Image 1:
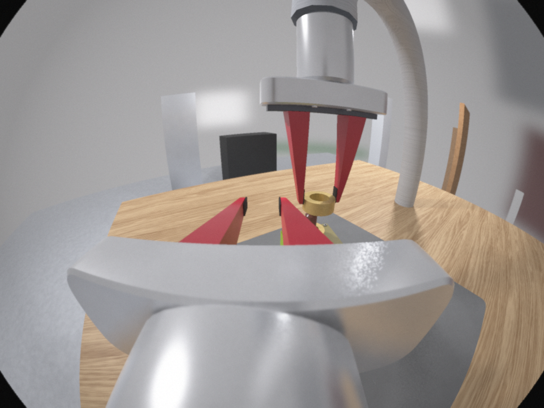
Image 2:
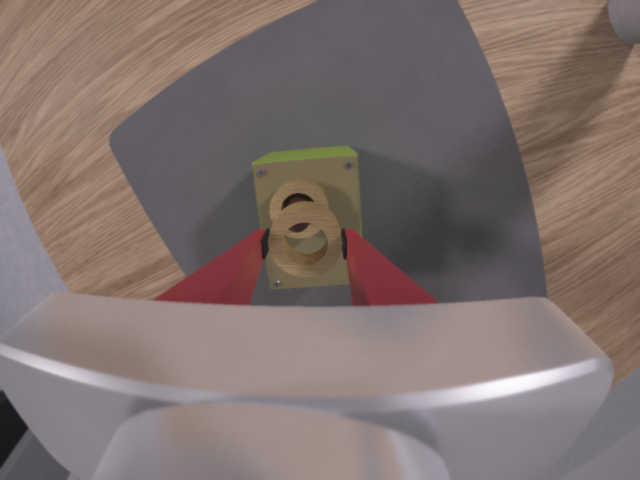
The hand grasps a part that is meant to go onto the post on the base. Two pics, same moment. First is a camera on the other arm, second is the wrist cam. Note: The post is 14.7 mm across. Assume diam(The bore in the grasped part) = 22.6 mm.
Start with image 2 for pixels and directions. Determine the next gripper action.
Move the part 6.8 mm left and 3.7 mm closer to the camera. Then guide it straight on.
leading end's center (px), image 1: (318, 208)
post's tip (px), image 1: (311, 213)
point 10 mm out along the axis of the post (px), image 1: (312, 205)
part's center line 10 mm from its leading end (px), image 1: (318, 200)
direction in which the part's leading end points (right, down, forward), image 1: [0.00, 0.90, 0.43]
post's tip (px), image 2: (296, 221)
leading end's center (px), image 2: (306, 234)
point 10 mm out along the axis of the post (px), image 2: (294, 226)
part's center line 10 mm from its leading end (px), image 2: (305, 241)
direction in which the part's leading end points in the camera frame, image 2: [0.00, -0.35, 0.94]
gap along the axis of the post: 8.1 mm
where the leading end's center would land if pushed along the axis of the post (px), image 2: (306, 229)
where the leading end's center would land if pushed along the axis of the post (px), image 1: (317, 214)
